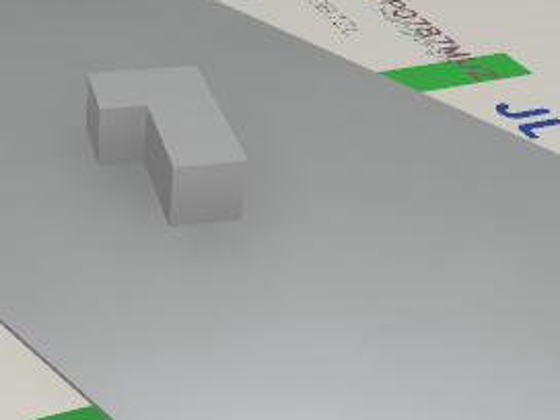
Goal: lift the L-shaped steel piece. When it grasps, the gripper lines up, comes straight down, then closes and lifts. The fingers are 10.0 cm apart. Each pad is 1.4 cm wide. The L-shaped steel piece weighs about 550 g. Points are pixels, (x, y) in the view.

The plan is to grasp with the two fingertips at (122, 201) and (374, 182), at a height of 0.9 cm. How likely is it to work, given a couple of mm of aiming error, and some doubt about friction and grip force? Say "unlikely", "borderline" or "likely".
borderline
